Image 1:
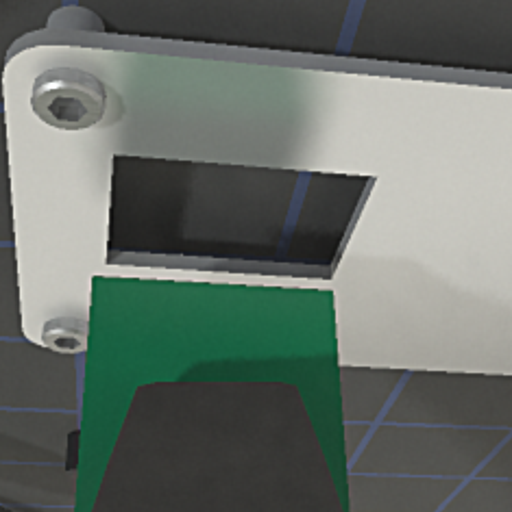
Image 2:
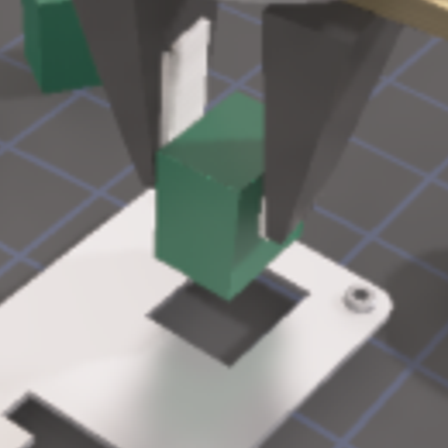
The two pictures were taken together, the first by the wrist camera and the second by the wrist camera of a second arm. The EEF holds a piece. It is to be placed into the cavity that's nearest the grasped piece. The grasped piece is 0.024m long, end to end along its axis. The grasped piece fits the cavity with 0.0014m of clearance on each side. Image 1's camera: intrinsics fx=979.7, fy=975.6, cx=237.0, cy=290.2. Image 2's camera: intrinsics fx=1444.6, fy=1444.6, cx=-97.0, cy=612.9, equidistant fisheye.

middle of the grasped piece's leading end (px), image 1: (205, 325)
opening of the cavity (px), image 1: (233, 223)
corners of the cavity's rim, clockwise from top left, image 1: (112, 154), (377, 176), (331, 279), (105, 264)
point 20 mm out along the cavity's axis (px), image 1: (235, 402)
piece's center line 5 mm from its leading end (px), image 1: (204, 370)
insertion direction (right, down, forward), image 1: [-0.01, -0.86, 0.51]
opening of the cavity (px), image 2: (229, 304)
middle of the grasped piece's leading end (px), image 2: (228, 246)
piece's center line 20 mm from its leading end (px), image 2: (236, 158)
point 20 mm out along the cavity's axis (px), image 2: (236, 220)
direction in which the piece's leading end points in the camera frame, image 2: [0.10, 0.54, 0.83]
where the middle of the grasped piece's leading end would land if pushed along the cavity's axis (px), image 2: (224, 289)
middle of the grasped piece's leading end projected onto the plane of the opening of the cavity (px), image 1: (205, 236)
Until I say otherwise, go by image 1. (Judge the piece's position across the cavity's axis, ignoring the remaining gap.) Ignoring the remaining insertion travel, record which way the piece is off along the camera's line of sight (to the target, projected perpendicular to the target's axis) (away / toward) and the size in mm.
Away, 2 mm
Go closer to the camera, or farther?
Closer.
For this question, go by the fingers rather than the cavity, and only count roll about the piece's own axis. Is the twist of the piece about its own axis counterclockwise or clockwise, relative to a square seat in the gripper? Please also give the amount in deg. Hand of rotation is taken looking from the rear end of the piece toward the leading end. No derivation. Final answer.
clockwise, 7 deg
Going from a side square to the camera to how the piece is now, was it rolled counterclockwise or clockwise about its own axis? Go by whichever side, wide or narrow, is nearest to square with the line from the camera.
clockwise
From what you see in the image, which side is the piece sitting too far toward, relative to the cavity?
The left
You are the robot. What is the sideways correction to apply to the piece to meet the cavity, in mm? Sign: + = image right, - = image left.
+3 mm
